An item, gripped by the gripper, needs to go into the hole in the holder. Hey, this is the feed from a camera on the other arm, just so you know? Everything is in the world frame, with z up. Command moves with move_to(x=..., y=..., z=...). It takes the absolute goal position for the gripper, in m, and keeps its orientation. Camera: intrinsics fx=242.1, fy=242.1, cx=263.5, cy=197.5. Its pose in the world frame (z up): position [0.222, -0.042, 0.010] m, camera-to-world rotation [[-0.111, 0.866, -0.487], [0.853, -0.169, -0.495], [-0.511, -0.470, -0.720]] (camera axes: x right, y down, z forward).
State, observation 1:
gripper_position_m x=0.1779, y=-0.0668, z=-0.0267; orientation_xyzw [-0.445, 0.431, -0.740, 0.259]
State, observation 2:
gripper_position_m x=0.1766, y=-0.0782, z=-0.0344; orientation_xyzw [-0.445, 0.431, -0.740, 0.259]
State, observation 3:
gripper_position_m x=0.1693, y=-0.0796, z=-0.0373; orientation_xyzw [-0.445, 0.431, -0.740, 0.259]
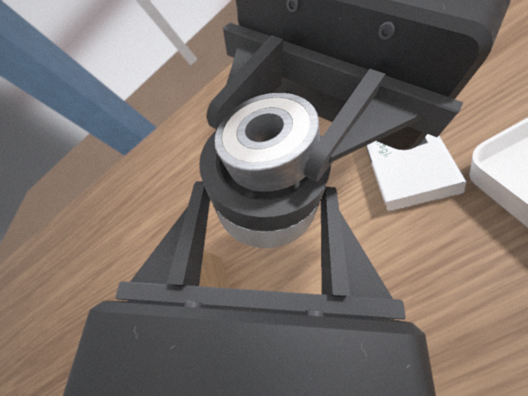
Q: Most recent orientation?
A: [-0.445, 0.431, -0.740, 0.259]
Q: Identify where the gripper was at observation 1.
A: x=0.1779, y=-0.0668, z=-0.0267
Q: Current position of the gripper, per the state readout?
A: x=0.1693, y=-0.0796, z=-0.0373
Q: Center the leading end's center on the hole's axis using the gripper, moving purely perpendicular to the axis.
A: move_to(x=0.1690, y=-0.0819, z=-0.0360)
